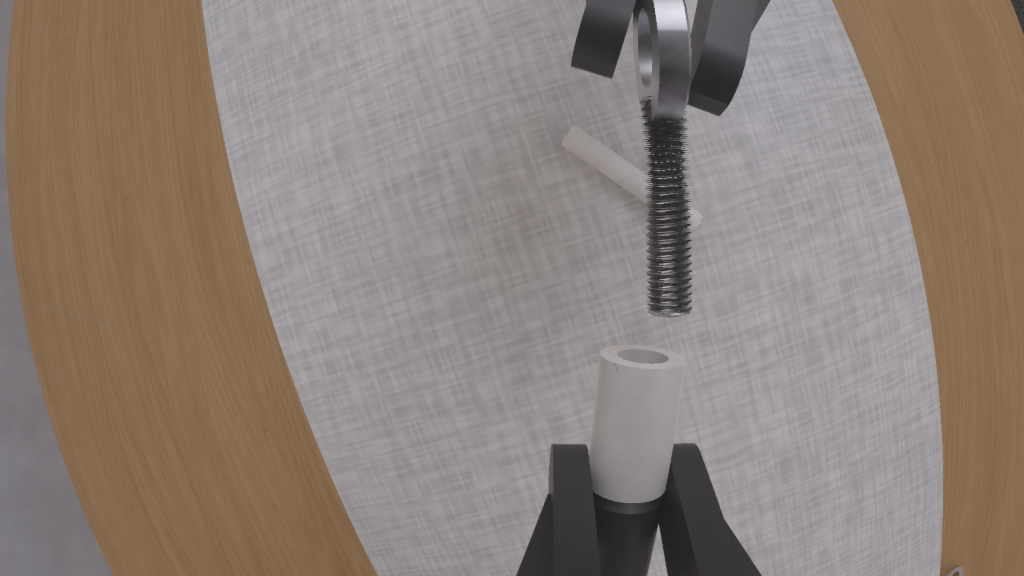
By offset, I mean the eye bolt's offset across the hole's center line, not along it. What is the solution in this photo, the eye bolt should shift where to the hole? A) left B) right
A
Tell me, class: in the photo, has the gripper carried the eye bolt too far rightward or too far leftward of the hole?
It has carried it too far rightward.
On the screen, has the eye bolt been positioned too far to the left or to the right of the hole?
It has been positioned too far to the right.
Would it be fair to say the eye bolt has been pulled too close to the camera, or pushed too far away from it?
pulled
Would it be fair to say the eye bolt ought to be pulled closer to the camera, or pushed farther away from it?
pushed
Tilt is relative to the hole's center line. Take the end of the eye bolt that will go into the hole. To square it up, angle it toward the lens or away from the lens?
Toward the lens
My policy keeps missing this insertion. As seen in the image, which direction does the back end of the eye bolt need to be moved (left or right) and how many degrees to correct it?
Right, 5 degrees
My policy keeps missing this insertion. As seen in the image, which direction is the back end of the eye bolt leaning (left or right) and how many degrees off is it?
Left, 5 degrees
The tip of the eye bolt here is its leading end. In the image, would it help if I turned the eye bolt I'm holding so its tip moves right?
No
